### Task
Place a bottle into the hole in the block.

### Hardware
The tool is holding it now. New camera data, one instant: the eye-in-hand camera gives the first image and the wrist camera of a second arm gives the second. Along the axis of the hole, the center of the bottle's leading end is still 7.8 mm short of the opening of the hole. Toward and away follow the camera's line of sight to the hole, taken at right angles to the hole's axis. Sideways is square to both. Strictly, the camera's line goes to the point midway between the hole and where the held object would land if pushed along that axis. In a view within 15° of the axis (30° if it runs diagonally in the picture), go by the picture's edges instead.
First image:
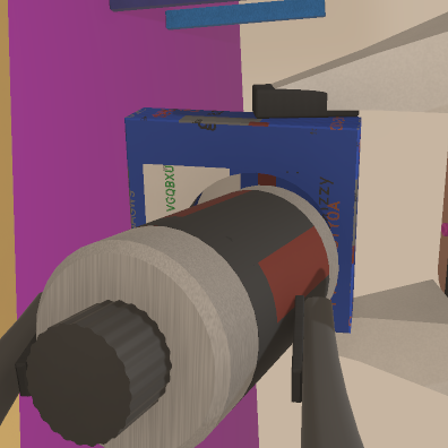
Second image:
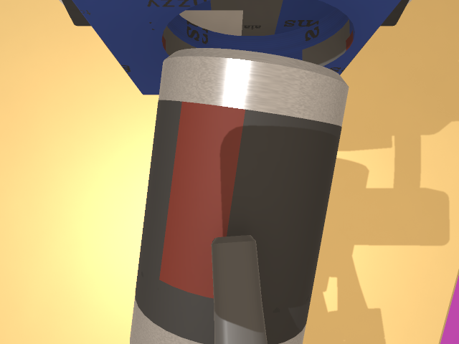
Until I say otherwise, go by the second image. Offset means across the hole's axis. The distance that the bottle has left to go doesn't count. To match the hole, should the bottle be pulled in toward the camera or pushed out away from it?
Pushed out
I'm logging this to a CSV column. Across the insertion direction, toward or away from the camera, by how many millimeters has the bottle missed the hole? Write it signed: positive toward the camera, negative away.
5
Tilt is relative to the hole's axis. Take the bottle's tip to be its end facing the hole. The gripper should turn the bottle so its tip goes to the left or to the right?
So the tip goes to the left.
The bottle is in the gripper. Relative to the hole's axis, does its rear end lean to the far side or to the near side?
Far side
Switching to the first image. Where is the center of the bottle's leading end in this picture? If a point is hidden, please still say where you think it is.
[269, 257]
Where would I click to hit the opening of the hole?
[256, 246]
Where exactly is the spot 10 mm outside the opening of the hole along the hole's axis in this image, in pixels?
[249, 261]
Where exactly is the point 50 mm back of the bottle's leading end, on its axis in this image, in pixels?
[178, 317]
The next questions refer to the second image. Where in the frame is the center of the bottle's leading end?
[256, 69]
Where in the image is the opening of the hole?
[256, 47]
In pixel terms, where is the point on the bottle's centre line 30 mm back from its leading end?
[237, 195]
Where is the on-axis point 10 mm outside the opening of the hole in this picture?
[256, 86]
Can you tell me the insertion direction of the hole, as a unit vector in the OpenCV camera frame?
[0.00, -0.99, 0.10]
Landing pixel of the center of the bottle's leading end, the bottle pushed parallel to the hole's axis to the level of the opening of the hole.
[255, 37]
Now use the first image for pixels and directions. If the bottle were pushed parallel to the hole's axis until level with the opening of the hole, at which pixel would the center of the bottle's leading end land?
[274, 246]
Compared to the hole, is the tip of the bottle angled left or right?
Right.
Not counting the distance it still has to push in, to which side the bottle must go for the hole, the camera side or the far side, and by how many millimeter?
To the far side, 2 mm.
